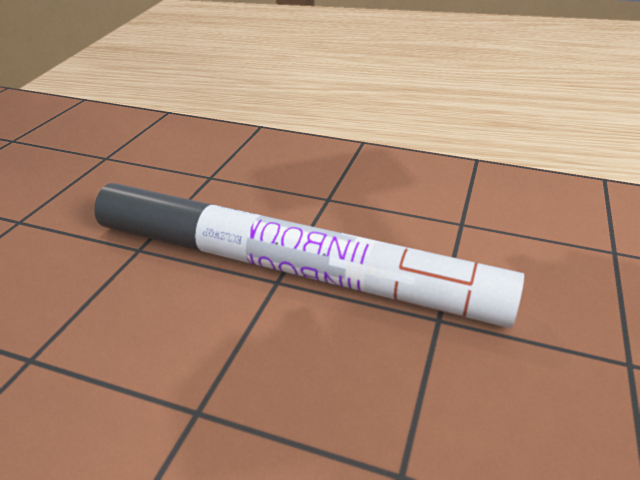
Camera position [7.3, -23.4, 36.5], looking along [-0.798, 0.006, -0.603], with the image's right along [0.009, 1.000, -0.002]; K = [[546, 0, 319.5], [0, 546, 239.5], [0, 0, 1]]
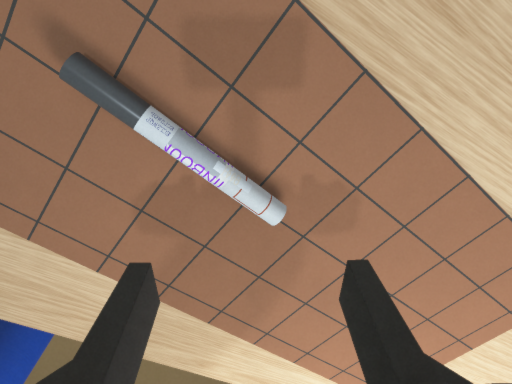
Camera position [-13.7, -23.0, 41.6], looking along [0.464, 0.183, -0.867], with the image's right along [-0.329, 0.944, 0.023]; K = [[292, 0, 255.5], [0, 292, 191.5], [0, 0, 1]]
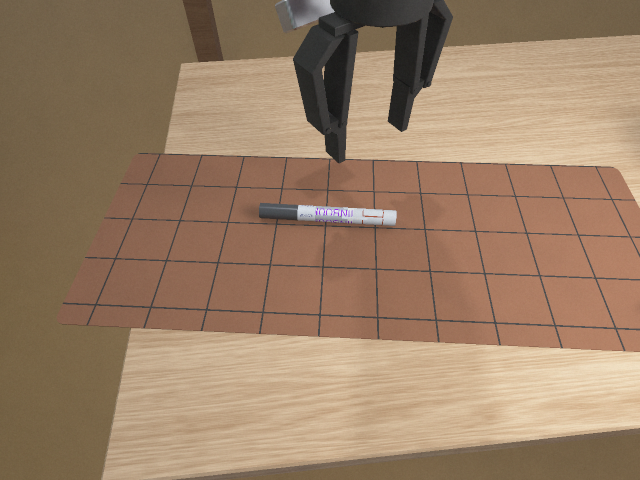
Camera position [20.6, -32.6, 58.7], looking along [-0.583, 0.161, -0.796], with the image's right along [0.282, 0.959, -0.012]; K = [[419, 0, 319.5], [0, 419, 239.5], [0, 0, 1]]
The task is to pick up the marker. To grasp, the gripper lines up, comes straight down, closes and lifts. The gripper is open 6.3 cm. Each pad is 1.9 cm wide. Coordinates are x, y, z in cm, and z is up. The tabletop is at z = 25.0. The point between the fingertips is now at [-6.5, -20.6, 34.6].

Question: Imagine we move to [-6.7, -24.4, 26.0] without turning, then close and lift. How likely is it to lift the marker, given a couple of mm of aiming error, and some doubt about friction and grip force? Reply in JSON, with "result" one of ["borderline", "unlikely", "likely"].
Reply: {"result": "borderline"}

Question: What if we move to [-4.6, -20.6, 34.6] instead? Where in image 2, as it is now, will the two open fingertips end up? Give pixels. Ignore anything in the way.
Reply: [146, 319] and [318, 317]
